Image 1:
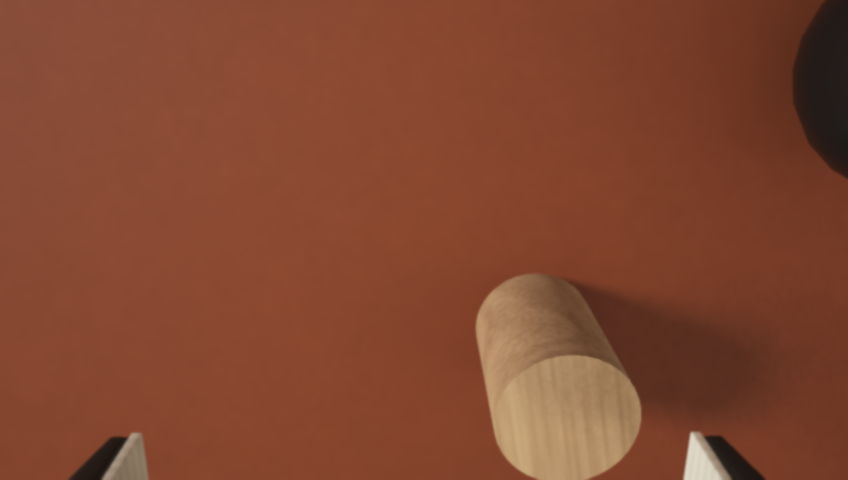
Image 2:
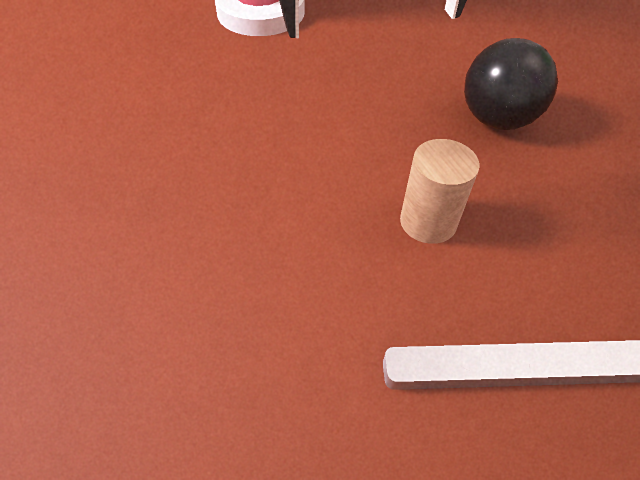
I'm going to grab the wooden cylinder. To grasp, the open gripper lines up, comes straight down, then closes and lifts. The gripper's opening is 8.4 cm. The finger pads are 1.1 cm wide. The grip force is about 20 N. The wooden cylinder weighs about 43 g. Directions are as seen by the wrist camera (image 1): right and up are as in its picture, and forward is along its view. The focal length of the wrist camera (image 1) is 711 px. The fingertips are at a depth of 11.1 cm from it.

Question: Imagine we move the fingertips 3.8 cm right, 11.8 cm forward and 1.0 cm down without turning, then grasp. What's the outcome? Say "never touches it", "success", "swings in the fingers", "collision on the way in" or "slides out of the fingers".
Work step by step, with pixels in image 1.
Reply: Open fingertips: [408, 377] and [668, 377]
Their height above the table: 2.2 cm
Way in: clear.
The fingers overlap it by 3.6 cm from their tips.
Width at the pads: 3.8 cm
Once gripped, the pads press on it about 5° from head-on.
Weight: about 43 g
Center of mass: [548, 368], 0.8 cm horizontally from the middle of where it's gripped
The pads can hold that.
Answer: success
